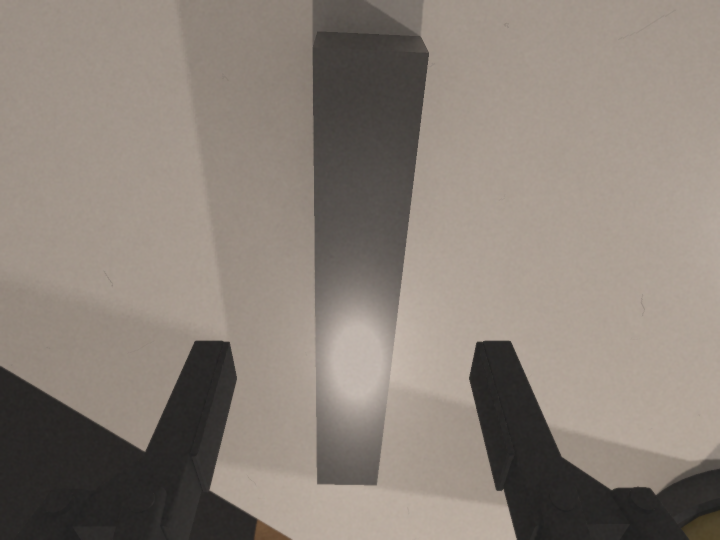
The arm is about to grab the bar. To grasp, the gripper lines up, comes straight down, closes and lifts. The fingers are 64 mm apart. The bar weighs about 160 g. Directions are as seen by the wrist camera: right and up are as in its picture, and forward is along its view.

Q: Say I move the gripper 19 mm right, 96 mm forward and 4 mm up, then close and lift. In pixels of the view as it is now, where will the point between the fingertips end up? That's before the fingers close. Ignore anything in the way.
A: [397, 312]

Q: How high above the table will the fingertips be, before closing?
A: 3 mm

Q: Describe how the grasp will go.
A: A finger hits the bar on the way in.

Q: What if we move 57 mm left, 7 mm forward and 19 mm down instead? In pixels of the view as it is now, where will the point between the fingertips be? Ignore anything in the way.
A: [153, 423]

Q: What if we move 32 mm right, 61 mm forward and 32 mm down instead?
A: [436, 414]

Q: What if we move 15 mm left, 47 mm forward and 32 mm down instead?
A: [314, 425]

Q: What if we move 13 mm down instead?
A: [353, 410]
